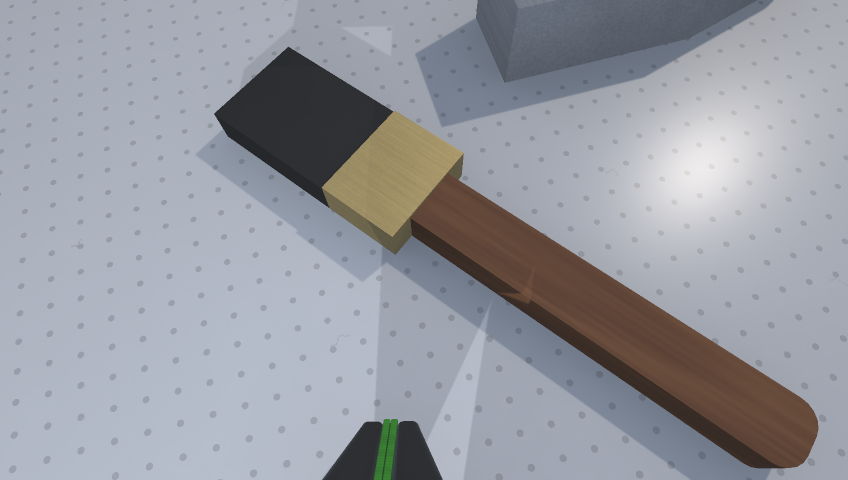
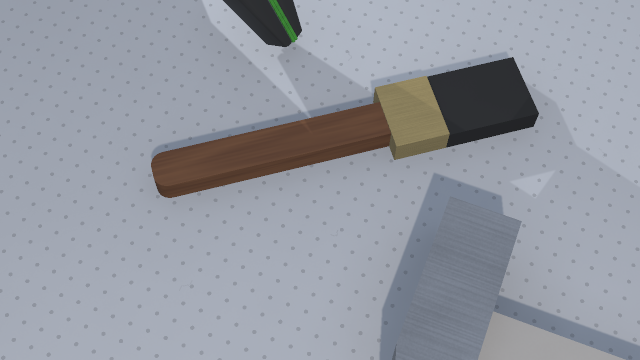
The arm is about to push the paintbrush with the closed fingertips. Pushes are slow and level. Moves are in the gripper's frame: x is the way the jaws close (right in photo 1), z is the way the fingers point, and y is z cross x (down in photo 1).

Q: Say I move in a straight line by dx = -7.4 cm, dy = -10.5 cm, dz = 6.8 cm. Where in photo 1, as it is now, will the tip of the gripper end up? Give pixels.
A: (181, 55)

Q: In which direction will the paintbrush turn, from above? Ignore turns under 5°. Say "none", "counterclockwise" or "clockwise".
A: none
